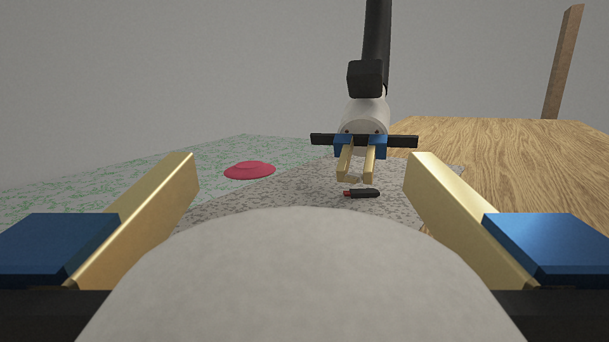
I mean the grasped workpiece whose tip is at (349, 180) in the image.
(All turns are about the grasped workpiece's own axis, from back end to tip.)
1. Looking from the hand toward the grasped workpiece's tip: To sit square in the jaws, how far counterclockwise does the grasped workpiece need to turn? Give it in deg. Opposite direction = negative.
-8

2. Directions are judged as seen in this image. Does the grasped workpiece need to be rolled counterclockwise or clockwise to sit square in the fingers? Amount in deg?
Counterclockwise, 8 deg
